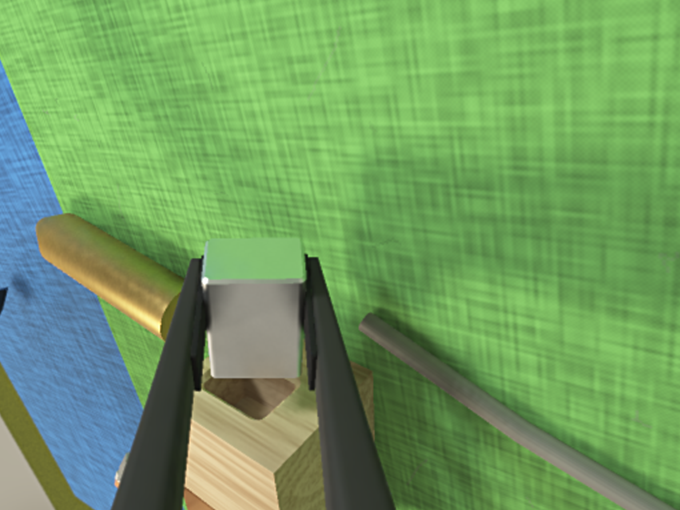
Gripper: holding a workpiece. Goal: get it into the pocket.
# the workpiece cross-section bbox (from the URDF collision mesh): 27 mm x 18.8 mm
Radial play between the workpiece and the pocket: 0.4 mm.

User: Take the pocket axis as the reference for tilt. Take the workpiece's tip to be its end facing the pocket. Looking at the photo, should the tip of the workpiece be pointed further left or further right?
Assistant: It should be pointed further right.

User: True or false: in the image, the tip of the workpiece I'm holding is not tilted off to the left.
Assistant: False

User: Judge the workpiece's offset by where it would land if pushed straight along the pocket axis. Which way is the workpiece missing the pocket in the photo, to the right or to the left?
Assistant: It's missing it to the right.

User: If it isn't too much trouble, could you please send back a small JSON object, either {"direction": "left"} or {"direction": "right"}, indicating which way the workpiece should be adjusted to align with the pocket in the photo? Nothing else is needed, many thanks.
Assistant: {"direction": "left"}

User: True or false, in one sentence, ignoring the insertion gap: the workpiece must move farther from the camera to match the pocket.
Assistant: True, it must move farther from the camera.

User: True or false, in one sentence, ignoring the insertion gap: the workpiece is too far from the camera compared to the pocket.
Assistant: False, it is not too far from the camera.

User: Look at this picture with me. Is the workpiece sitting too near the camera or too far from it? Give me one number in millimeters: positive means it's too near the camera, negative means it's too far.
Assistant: +11.0 mm

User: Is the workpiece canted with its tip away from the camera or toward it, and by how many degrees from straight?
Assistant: Tip away from the camera, 7.7°

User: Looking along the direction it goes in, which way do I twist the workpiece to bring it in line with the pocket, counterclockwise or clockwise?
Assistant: Twist it 41.4° clockwise.

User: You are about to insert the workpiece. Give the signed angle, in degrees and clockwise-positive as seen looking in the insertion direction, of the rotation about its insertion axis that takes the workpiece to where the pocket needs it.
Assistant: +41.4°

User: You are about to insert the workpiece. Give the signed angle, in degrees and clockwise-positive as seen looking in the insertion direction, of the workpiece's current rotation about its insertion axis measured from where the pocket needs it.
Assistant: -41.4°
